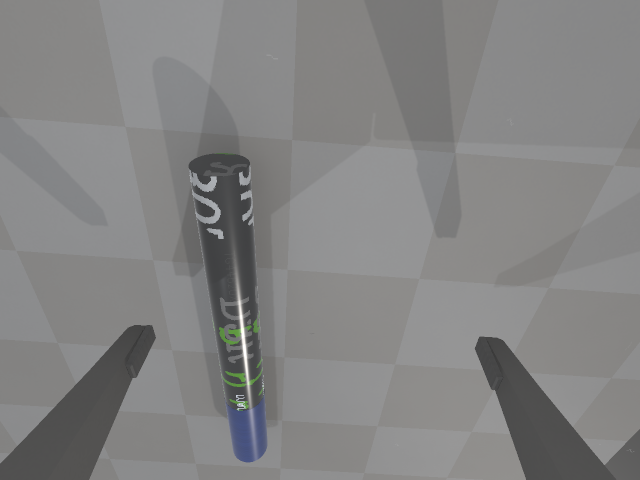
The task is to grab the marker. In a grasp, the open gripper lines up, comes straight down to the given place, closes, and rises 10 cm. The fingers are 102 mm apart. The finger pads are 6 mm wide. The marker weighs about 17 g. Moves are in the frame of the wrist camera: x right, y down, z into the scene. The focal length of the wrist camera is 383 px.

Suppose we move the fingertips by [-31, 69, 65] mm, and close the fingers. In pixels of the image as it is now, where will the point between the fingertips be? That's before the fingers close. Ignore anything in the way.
[253, 443]

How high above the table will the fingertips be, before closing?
4 mm

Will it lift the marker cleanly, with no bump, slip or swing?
No
